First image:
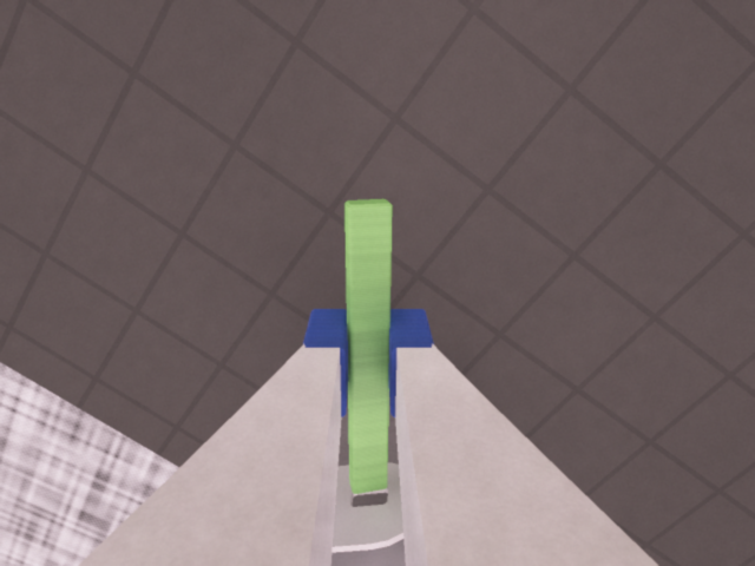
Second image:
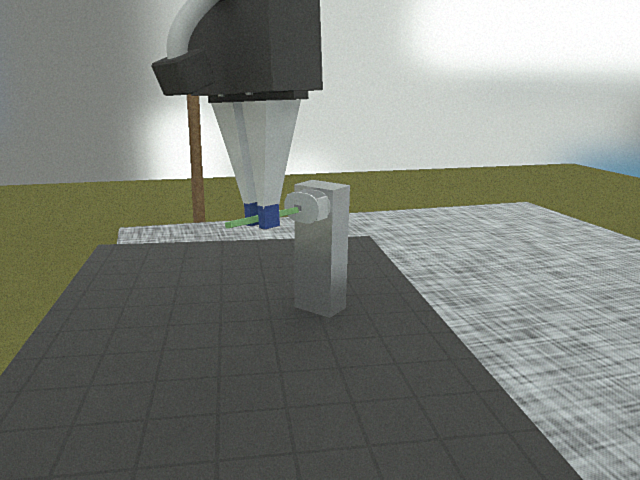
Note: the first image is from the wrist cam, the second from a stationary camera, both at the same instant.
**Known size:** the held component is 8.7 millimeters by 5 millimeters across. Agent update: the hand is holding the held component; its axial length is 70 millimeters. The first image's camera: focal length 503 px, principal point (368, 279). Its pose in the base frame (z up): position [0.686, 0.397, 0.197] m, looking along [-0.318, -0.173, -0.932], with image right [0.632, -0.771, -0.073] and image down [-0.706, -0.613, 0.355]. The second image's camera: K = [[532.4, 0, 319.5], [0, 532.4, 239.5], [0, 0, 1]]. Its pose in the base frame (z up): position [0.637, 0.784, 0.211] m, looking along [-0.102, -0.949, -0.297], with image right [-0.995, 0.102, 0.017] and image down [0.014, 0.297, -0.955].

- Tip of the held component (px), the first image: (368, 485)
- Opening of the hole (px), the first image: (369, 497)
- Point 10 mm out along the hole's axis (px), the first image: (361, 464)
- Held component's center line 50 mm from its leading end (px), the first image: (368, 295)
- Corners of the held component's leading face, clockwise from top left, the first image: (351, 482), (381, 477), (385, 489), (354, 494)
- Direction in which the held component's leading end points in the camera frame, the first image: [0.00, 0.94, 0.35]
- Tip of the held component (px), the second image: (295, 210)
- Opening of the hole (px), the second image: (297, 208)
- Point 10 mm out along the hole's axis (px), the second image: (289, 210)
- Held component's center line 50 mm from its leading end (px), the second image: (248, 220)
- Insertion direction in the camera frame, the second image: [0.56, -0.24, 0.79]
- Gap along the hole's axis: 2.1 mm
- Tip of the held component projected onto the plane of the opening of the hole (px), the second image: (296, 209)
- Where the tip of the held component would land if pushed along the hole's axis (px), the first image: (369, 492)
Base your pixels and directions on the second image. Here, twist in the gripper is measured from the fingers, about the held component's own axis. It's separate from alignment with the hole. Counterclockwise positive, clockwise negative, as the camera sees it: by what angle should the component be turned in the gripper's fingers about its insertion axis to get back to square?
-13°
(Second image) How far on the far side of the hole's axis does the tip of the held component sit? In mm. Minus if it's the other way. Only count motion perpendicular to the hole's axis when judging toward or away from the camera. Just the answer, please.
0.6
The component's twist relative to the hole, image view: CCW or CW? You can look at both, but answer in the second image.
CCW
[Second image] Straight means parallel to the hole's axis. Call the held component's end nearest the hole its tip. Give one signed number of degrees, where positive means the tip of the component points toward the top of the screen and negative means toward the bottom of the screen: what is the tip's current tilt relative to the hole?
-4
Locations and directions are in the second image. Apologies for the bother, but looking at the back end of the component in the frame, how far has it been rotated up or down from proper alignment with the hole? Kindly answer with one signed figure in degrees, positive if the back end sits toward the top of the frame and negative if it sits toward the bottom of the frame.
+4°
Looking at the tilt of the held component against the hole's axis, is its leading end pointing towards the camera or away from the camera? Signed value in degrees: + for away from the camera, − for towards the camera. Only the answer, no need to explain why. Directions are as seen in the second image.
-10
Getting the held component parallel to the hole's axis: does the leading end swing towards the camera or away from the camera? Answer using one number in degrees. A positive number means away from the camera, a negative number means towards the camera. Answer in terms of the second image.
10
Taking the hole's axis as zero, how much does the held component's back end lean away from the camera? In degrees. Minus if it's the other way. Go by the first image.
-2
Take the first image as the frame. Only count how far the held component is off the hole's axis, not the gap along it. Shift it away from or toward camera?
Toward
